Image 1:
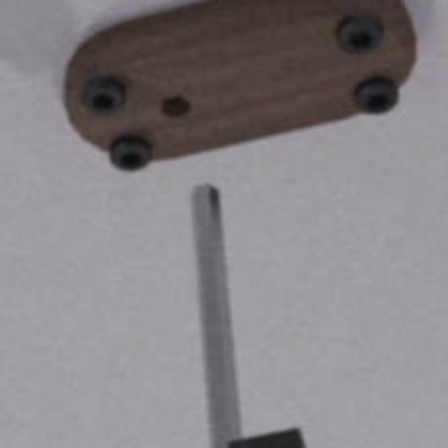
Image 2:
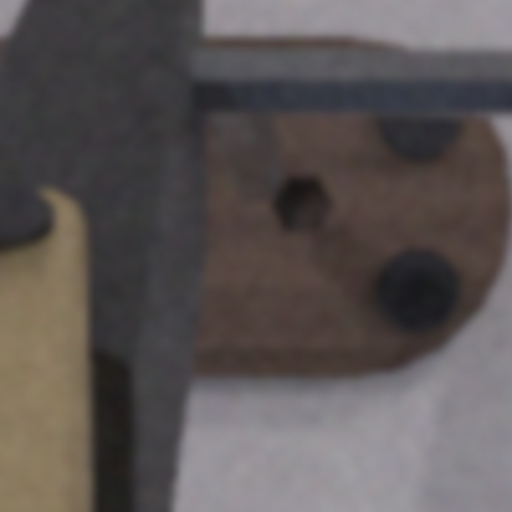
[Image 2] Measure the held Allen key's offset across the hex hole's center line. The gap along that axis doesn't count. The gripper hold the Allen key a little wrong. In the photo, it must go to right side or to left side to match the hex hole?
Right side
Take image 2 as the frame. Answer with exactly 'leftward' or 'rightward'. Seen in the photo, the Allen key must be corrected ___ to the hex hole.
rightward
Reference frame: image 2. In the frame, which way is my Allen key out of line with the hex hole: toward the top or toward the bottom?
top
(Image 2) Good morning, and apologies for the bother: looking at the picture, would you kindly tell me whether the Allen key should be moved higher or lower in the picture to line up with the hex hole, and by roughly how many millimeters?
Lower, by 0.7 mm
